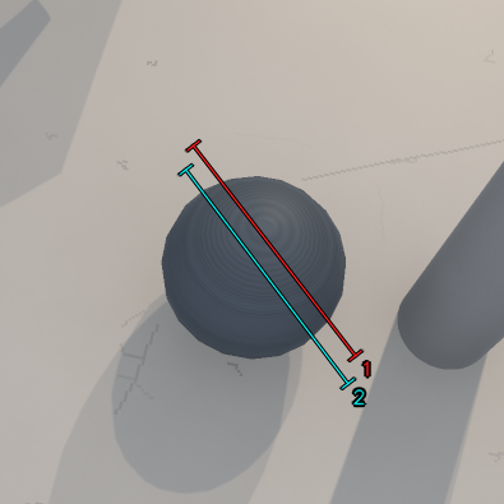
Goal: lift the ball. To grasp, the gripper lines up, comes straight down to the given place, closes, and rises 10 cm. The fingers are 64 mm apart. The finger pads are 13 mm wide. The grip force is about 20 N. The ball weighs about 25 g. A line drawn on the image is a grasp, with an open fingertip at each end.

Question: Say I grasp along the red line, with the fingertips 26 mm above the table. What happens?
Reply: It's held firmly, and lifts cleanly.
